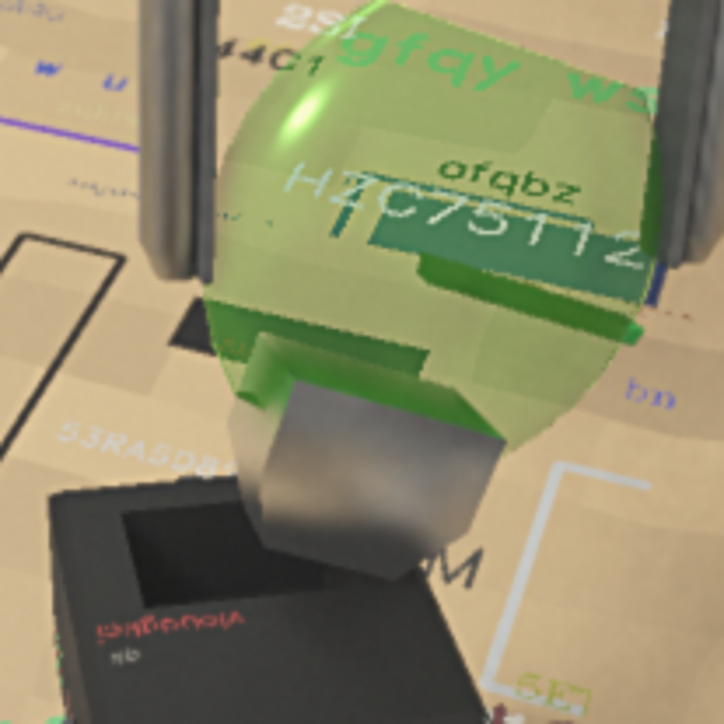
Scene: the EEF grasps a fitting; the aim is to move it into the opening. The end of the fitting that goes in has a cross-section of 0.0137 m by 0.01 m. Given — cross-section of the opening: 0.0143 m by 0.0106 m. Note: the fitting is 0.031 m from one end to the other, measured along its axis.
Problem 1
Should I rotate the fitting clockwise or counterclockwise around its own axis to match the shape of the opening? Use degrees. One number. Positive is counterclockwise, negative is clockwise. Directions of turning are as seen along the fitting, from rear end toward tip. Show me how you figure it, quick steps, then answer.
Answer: Across its tip, its midline runs from (254, 528) to (380, 560)
Matched to the opening, that would run from (255, 529) to (379, 559)
So it's rolled about 2° clockwise
So: 2
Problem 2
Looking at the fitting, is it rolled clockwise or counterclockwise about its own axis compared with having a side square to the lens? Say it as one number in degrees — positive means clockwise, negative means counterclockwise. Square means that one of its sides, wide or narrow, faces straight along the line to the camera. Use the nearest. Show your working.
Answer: Across its tip, its midline runs from (254, 528) to (380, 560)
Square to the camera, that would run from (253, 520) to (383, 569)
So it's rolled about 21° counterclockwise
So: -21
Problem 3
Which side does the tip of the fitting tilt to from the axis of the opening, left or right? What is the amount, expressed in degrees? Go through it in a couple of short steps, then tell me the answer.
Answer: Tip at (318, 544)
30 mm back along its center line: (502, 69)
If it were straight, that would be at (348, 78)
The difference has a component of 163.9 px right
At about 18.52 px/mm, that's 163.9 / 18.52 = 8.8 mm
Its rear end leans asin(8.8 / 30) = 17° that way, so its tip points left
So: Left, 17°
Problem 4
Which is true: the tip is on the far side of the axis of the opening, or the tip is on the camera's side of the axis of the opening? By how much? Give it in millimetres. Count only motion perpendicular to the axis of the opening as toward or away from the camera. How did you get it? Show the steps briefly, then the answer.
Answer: Tip at (318, 544), opening at (240, 548)
Gap along the axis ≈ 2.5 mm
Pushed straight in, it lands at (316, 576)
Its miss has a component of 24.5 px towards the camera
Scale that way ≈ 9.22 px/mm
Offset = 24.5 / 9.22 = 2.7 mm
So: Camera's side, 2.7 mm
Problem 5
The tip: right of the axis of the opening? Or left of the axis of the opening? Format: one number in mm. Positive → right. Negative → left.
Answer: 5.0
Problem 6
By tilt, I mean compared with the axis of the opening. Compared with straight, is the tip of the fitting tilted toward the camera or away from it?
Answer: The tip is tilted 18° toward the camera.
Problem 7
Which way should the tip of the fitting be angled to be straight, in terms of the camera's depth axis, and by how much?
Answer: Away from the camera, 18°
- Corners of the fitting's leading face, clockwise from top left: (244, 509), (367, 541), (394, 580), (265, 547)
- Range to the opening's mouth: 11.7 cm
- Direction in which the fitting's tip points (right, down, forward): [-0.31, 0.87, 0.39]
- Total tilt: 24°
